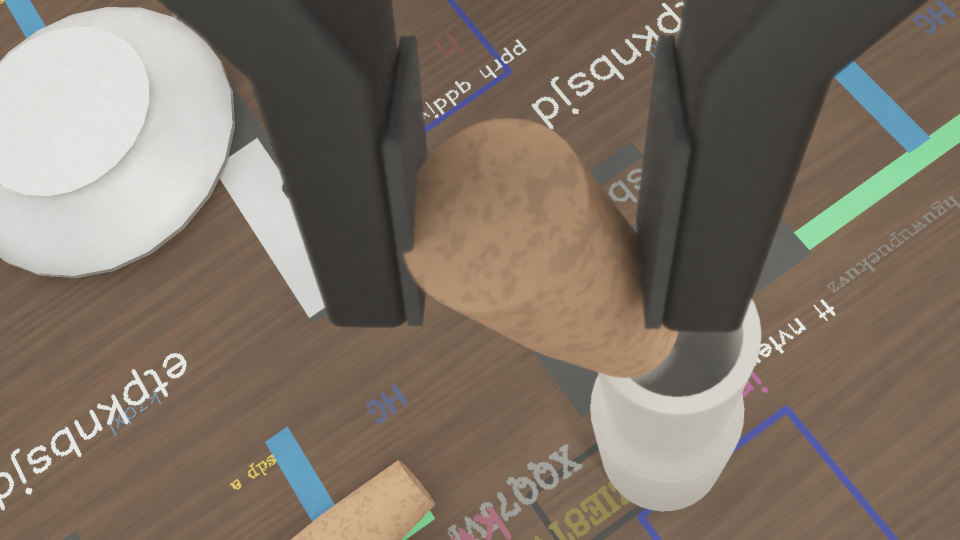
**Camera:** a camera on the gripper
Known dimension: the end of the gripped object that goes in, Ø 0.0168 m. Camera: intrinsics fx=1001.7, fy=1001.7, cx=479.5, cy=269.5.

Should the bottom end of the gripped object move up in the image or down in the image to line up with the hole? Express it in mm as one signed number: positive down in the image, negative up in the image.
-1.3
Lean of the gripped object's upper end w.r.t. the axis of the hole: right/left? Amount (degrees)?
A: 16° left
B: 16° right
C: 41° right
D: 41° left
A
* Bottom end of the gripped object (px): (626, 325)
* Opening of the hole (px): (675, 331)
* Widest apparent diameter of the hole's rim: 135 px
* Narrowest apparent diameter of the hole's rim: 127 px
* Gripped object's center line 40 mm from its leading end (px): (495, 216)
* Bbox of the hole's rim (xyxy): [609, 269, 743, 396]
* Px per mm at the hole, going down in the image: 7.5
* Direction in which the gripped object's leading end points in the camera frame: [0.41, 0.29, 0.86]
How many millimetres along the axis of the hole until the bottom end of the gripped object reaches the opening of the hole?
Can't tell exactly from nearly end-on: roughly 0 to 13 mm. A look from the side would help.
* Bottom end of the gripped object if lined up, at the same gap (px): (677, 313)
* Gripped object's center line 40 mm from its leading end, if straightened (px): (619, 201)
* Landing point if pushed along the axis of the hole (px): (627, 343)
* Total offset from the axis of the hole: 6.4 mm
